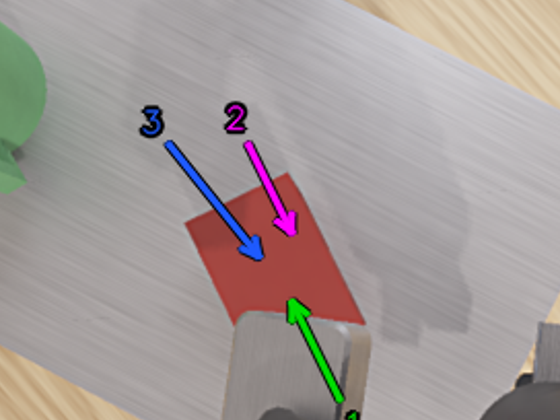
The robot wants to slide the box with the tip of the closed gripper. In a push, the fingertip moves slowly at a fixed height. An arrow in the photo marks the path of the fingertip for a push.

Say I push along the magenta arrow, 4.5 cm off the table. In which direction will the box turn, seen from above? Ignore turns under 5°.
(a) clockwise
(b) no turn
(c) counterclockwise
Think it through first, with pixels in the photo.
The push goes from (248, 144) to (291, 232).
In the photo, it goes mostly down.
The center of mass is at (281, 276). Projected to the push's height, it's at (276, 274).
The push's line passes right of the center of mass.
Pushing down, right of the center of mass, turns it clockwise.
Answer: a
